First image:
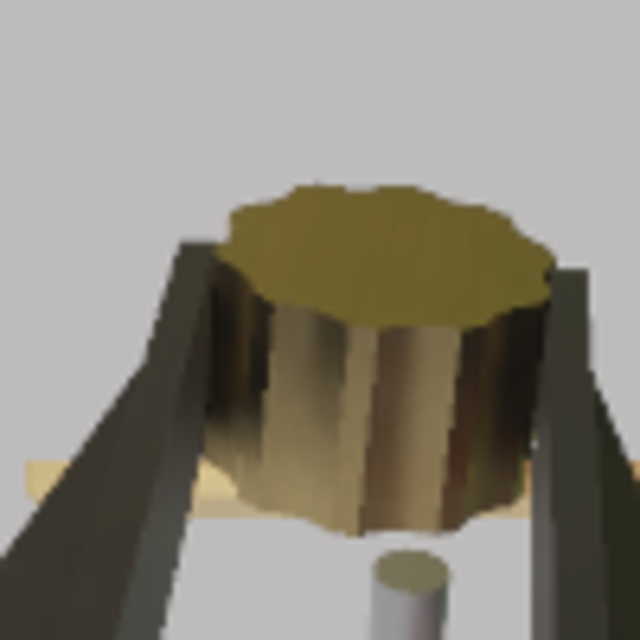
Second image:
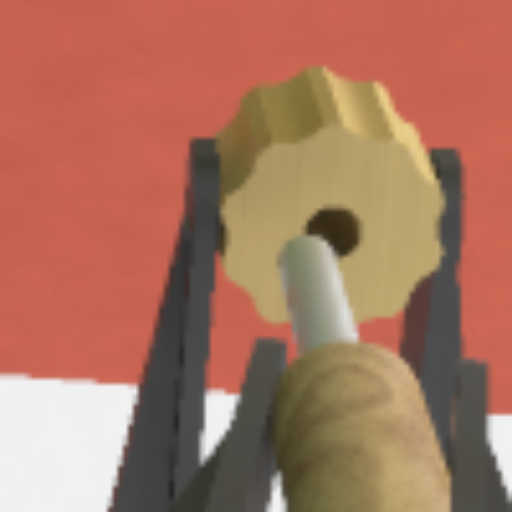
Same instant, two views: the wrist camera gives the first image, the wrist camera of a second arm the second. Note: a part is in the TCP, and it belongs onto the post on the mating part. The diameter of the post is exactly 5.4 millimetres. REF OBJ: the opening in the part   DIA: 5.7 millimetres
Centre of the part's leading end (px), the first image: (366, 453)
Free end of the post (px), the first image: (411, 571)
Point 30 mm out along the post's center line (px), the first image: (442, 182)
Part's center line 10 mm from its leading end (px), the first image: (380, 319)
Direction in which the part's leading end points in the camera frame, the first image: [-0.09, 0.86, 0.50]
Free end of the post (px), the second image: (306, 262)
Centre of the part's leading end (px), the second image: (333, 233)
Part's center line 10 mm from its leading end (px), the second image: (319, 190)
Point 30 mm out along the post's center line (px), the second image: (278, 155)
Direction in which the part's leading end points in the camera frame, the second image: [0.13, 0.53, -0.84]
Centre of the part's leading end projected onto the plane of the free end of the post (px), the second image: (344, 271)
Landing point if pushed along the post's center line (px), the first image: (358, 573)

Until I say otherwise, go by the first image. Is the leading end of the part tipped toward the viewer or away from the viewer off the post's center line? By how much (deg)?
Toward, 4.2°

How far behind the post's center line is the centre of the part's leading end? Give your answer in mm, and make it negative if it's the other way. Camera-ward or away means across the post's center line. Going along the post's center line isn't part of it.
-0.7

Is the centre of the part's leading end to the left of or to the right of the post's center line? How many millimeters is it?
Left, 3.6 mm

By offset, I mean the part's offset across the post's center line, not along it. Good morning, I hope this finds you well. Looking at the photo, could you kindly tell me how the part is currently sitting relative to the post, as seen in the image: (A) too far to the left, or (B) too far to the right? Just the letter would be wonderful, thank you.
A

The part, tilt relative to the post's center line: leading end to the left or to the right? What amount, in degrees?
Left, 1.9°

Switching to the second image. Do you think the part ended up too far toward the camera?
No
